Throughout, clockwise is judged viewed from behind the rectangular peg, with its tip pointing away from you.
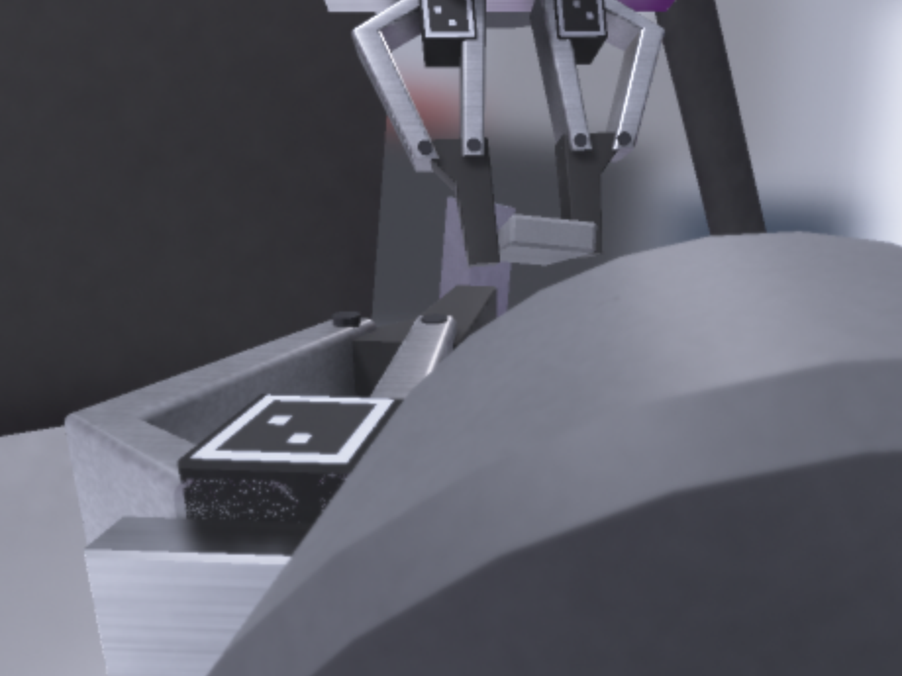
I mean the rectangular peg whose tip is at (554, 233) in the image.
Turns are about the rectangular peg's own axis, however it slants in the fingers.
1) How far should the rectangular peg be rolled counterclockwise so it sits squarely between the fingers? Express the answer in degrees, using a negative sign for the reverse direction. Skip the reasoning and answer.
-10.0
